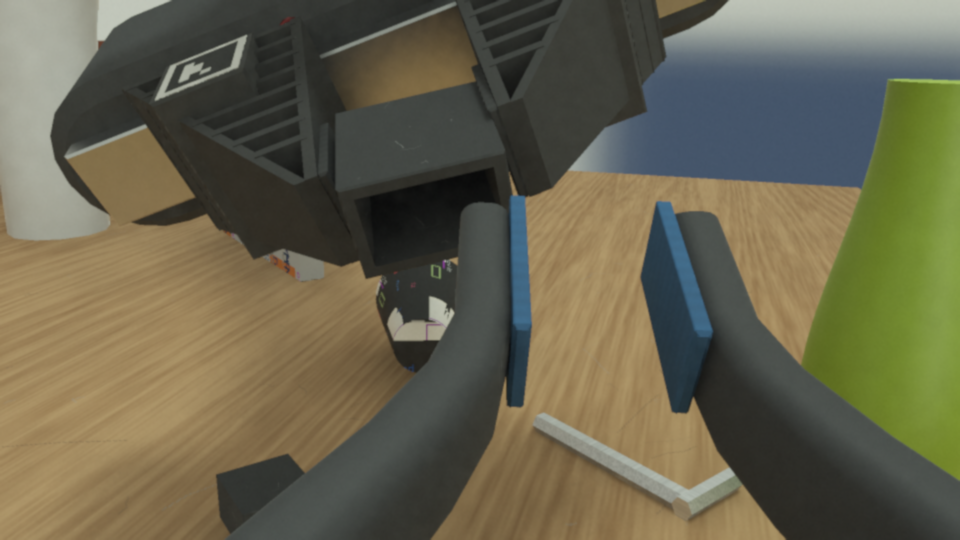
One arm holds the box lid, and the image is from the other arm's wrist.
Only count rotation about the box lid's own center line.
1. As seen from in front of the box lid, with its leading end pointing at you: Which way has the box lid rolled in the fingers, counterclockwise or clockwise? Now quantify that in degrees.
9 degrees clockwise
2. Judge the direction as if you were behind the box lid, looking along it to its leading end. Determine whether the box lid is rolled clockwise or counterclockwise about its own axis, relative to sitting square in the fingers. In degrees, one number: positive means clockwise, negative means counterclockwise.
-9
